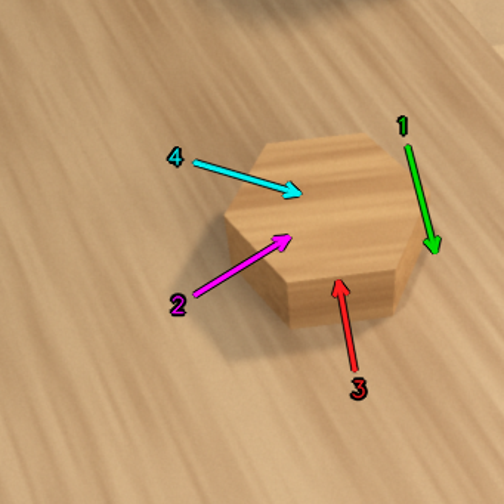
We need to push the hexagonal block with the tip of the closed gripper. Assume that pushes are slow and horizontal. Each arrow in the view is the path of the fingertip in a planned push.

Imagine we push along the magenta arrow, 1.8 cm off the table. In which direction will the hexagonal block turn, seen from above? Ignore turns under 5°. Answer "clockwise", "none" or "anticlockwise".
none
